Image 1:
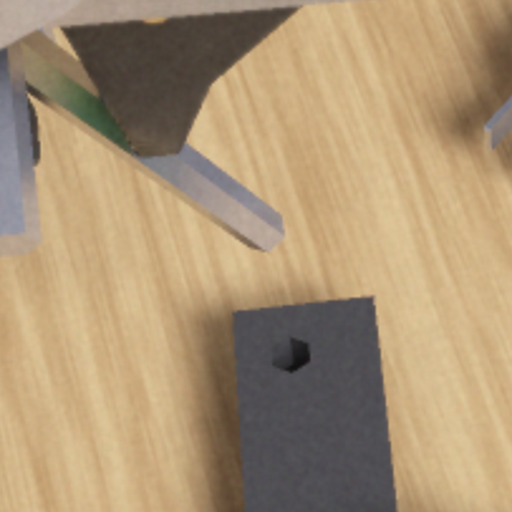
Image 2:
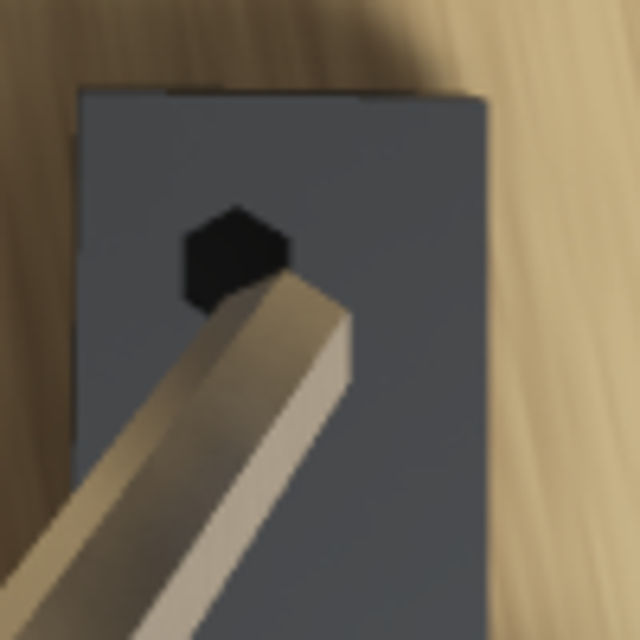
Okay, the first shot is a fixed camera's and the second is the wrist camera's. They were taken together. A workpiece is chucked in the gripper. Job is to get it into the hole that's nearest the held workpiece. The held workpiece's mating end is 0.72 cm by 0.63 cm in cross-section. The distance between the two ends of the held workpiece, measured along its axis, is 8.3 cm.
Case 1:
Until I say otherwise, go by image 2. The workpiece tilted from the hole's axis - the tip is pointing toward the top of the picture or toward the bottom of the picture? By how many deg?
Up, 14°

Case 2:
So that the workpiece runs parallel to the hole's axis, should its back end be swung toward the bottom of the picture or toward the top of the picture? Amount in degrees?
Up, 14°

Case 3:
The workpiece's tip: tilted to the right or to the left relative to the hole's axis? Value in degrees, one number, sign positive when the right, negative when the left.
19

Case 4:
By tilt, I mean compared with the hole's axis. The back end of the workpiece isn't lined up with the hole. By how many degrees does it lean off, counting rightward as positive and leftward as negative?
-19°

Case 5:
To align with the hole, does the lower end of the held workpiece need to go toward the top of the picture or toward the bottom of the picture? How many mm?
0 mm

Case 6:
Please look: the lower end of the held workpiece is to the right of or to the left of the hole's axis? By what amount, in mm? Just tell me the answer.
0 mm
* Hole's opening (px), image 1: x=290, y=354
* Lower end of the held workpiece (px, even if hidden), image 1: x=266, y=232
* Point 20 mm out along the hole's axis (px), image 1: x=277, y=287
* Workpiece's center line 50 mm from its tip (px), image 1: x=109, y=117
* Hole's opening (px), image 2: x=236, y=268
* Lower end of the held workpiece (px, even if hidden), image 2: x=288, y=337
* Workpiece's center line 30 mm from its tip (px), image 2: x=106, y=600
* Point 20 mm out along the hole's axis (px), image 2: x=264, y=304
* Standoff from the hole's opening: 35 mm
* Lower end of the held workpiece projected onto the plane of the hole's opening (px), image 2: x=234, y=268
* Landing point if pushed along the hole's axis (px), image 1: x=290, y=354

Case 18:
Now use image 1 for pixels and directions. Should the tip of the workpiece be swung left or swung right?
It should be swung left.
